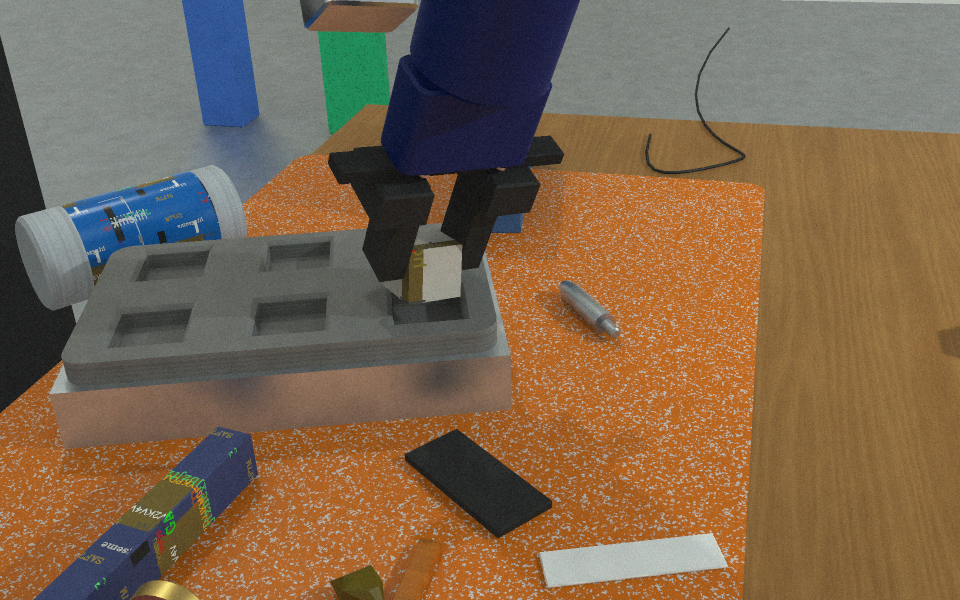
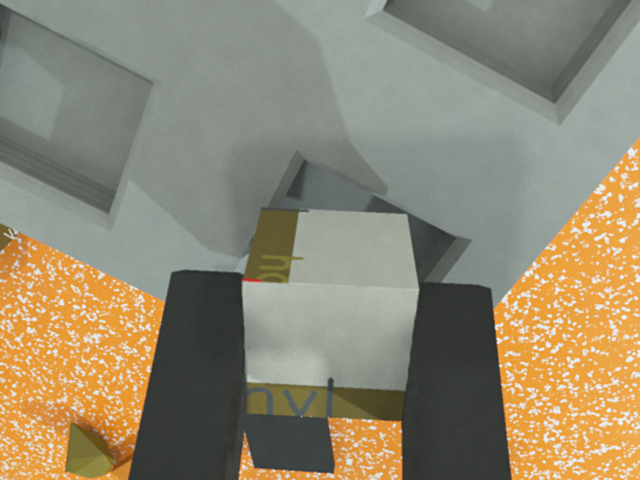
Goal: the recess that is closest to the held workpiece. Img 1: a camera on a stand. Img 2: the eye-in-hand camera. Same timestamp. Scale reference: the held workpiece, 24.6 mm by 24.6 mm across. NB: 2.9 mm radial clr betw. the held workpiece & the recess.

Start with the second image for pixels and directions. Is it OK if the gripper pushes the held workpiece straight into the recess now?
No. Tilt the held workpiece's rear end 7° left and 6° away from the camera, pivoting on its leading end. Turn it 24° clockwise, as seen from its rear end. Then guide it straight in.
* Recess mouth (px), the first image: (426, 302)
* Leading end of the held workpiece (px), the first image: (421, 291)
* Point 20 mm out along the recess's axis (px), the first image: (424, 261)
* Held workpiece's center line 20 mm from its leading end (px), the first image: (422, 247)
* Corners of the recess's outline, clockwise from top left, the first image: (390, 288), (458, 283), (464, 316), (392, 322)
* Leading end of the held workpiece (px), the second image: (331, 272)
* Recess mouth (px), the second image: (341, 265)
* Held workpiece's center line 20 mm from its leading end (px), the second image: (327, 340)
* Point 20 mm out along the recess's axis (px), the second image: (323, 335)
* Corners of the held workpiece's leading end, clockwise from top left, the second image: (261, 206), (406, 213), (394, 332), (262, 325)
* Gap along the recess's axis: 5.0 mm
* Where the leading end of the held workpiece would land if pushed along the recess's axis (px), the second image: (335, 256)
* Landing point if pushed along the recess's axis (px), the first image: (422, 301)
